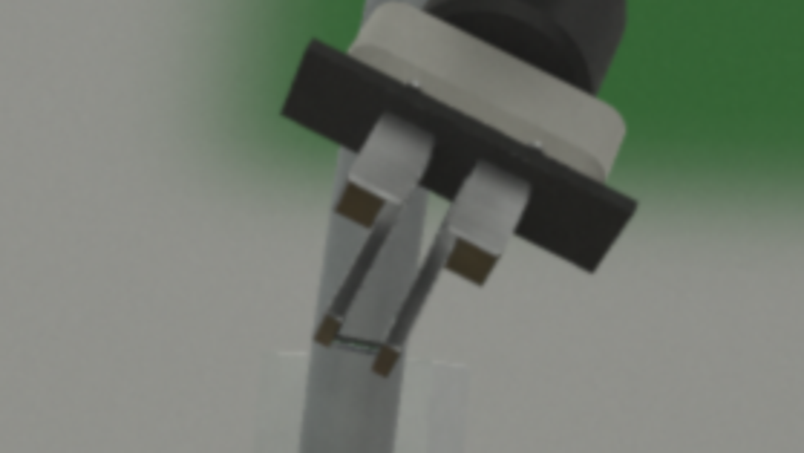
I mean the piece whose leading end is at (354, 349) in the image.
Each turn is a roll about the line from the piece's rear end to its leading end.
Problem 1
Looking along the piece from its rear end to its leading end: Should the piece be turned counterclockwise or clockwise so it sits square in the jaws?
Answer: Counterclockwise
